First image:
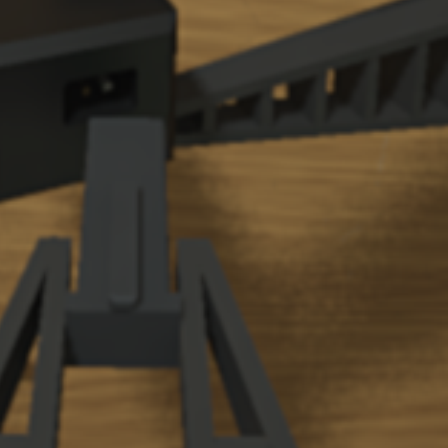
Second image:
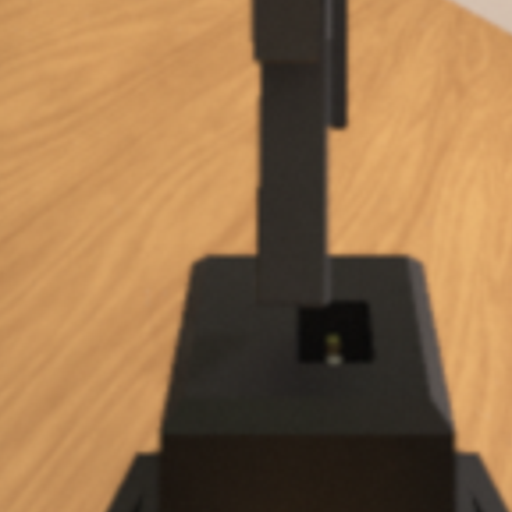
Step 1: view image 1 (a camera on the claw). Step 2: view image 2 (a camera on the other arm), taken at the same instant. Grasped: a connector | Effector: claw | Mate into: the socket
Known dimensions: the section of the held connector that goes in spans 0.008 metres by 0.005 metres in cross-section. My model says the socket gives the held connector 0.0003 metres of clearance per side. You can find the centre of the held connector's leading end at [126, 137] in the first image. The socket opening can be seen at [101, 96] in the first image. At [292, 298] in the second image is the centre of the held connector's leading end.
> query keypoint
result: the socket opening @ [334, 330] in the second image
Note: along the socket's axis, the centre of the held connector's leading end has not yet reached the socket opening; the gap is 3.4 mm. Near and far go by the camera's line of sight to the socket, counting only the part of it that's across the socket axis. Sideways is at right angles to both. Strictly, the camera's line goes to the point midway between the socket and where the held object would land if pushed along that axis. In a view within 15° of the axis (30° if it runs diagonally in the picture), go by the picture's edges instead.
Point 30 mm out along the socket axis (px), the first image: [219, 312]
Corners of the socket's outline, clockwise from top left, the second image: [296, 299], [369, 299], [375, 364], [295, 364]
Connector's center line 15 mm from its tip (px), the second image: [294, 80]
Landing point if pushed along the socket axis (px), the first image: [115, 117]
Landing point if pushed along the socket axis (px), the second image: [292, 343]
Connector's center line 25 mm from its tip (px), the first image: [122, 334]
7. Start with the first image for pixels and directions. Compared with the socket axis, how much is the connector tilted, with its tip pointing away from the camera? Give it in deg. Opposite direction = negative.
10
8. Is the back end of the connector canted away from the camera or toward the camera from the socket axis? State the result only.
Toward
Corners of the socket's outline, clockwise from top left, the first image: [63, 82], [138, 66], [137, 111], [63, 127]
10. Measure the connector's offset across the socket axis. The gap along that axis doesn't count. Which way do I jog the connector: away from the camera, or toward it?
toward
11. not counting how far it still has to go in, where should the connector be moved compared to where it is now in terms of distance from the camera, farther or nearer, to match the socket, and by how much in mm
nearer, 3.5 mm
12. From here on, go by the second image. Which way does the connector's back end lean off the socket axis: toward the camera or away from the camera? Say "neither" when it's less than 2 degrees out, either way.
Away
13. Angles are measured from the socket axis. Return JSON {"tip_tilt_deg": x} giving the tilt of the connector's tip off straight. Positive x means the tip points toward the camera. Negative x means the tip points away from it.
{"tip_tilt_deg": 21}
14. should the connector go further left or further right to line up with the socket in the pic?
further right
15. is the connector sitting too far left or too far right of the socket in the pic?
too far left
